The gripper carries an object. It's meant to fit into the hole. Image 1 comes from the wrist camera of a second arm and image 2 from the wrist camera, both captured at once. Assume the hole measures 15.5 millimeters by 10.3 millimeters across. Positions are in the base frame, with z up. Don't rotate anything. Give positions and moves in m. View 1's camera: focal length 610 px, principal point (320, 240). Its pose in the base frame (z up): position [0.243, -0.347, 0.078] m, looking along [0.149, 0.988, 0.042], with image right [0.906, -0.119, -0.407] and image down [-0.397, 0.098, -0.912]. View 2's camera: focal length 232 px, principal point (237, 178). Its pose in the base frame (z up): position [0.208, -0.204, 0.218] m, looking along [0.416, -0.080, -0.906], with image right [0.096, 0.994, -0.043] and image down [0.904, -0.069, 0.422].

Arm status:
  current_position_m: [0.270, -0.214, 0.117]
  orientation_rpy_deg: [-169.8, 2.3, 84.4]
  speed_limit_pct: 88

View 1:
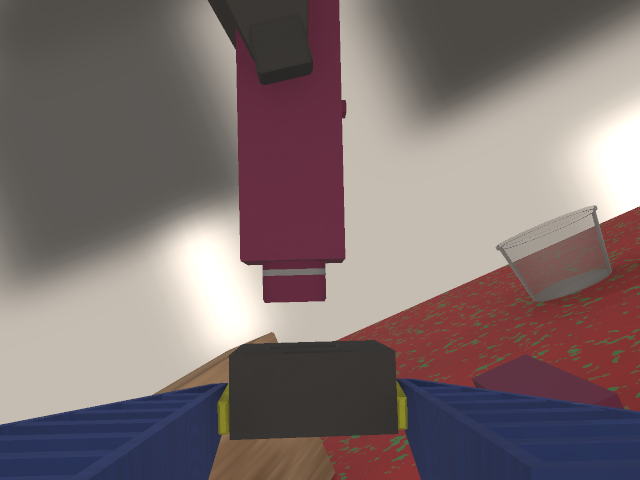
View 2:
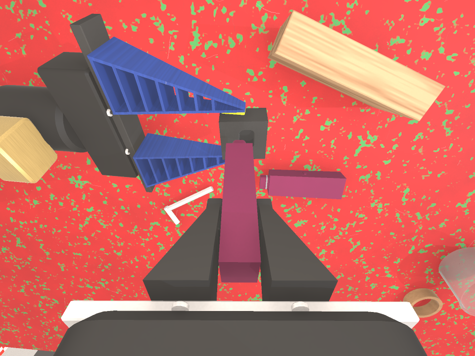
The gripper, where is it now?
[0.270, -0.214, 0.117]
